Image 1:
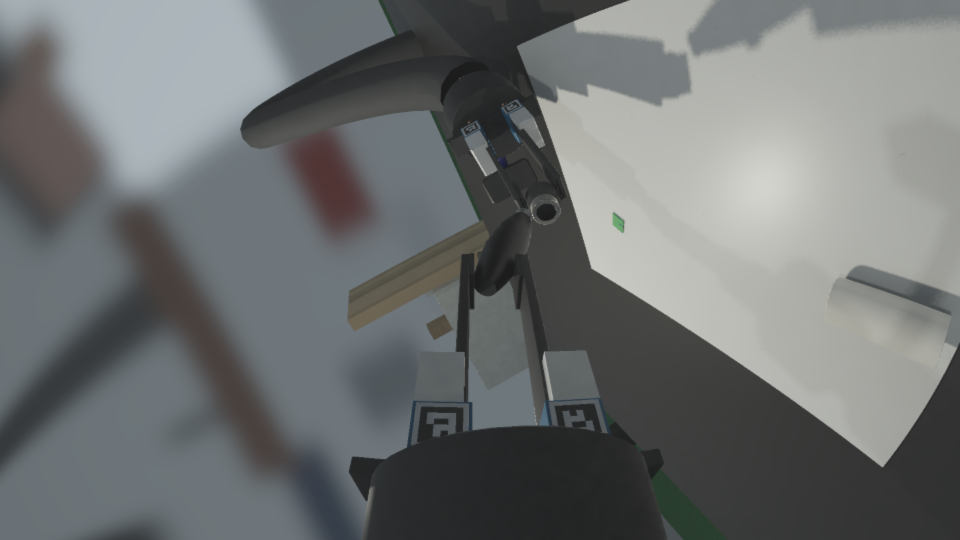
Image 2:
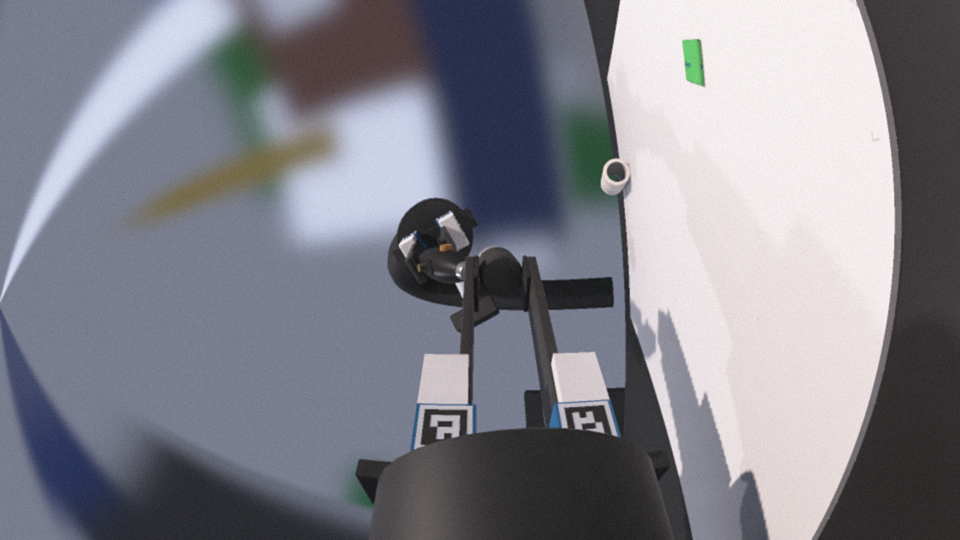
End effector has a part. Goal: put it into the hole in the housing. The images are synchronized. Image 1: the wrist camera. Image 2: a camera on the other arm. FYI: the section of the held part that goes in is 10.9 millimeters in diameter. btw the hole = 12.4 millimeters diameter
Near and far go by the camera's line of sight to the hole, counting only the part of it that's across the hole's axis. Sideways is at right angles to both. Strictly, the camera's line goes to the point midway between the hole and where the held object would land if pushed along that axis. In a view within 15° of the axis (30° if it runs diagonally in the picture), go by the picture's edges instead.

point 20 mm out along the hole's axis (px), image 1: (551, 229)
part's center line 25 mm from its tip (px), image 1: (512, 236)
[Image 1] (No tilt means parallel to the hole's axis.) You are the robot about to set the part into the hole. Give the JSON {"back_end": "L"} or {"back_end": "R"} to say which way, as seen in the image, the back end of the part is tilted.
{"back_end": "L"}
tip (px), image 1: (524, 215)
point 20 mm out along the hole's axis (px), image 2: (486, 252)
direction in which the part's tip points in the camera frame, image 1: [0.36, -0.59, 0.72]
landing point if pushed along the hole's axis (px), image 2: (469, 274)
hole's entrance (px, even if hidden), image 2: (493, 262)
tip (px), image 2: (469, 272)
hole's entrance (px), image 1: (546, 212)
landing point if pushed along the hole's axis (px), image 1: (523, 212)
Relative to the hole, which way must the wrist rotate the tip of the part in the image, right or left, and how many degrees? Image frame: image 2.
Left, 22 degrees
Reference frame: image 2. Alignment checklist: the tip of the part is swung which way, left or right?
right
